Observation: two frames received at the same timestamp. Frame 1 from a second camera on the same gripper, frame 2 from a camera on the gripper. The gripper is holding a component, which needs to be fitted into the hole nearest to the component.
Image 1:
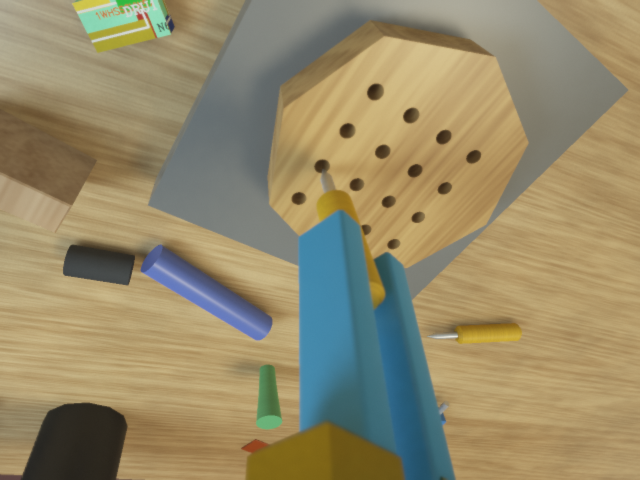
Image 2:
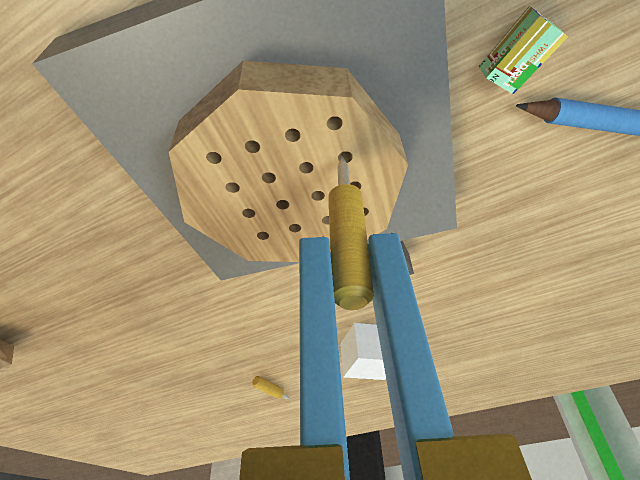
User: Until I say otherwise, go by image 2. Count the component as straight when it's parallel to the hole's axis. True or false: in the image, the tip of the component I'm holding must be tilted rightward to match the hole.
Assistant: False
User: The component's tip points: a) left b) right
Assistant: b
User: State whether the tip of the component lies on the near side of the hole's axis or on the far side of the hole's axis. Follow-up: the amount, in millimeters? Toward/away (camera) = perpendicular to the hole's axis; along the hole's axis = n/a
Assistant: 0.6 mm to the near side
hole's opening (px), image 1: (322,166)
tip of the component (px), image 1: (323,169)
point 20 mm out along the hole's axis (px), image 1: (329,196)
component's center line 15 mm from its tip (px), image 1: (330,192)
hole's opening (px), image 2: (345,157)
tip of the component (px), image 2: (342,156)
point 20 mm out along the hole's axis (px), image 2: (350,192)
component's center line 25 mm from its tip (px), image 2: (345,201)
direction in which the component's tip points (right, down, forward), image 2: [-0.01, -0.76, 0.65]
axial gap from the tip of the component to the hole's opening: 0.2 mm
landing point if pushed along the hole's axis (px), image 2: (342,156)
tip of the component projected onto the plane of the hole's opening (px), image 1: (323,169)
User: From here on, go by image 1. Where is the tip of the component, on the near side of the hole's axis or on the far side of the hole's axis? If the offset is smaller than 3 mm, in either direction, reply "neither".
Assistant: neither
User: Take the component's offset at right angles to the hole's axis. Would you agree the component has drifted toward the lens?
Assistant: No
